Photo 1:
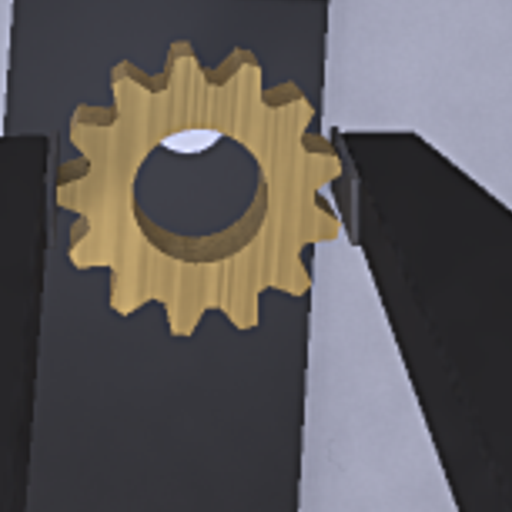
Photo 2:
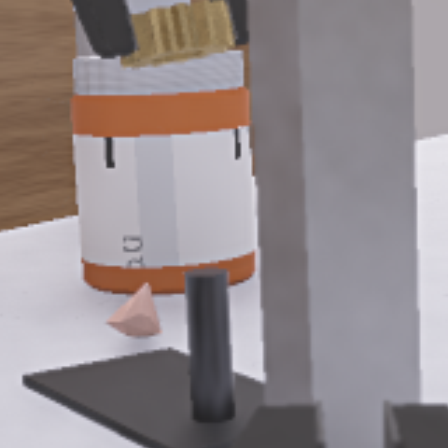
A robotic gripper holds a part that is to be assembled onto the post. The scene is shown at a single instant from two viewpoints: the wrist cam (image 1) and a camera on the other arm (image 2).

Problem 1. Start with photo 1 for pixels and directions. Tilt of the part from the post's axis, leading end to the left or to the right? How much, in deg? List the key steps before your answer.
Leading end at (194, 174)
10 mm back along its center line: (200, 198)
If it were straight, that would be at (196, 176)
The difference has a component of 3.7 px to the right
At about 11.36 px/mm, that's 3.7 / 11.36 = 0.3 mm
Its tail end leans asin(0.3 / 10) = 2° that way, so its leading end points to the left
Final answer: left, 2°

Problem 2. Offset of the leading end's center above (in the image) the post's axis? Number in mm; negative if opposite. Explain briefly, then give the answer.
Leading end at (194, 174), post at (187, 111)
Gap along the axis ≈ 47.2 mm
Pushed straight on, it lands at (188, 165)
Its miss has a component of 53.8 px toward the bottom of the picture
Scale that way ≈ 8.32 px/mm
Offset = 53.8 / 8.32 = 6.5 mm
Final answer: -6.5

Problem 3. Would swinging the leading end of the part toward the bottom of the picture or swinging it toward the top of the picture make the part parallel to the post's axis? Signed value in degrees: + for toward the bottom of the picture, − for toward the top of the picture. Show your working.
Leading end at (194, 174)
10 mm back along its center line: (200, 198)
If it were straight, that would be at (196, 176)
The difference has a component of 21.6 px toward the bottom of the picture
At about 11.33 px/mm, that's 21.6 / 11.33 = 1.9 mm
Its tail end leans asin(1.9 / 10) = 11° that way, so its leading end points toward the top of the picture
Final answer: 11
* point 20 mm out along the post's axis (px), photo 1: (189, 109)
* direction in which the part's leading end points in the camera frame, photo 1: [0.02, -0.10, 0.99]
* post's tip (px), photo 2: (206, 271)
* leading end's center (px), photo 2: (178, 56)
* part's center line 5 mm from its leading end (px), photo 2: (173, 34)
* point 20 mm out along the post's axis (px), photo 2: (201, 182)
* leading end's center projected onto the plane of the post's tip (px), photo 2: (189, 268)
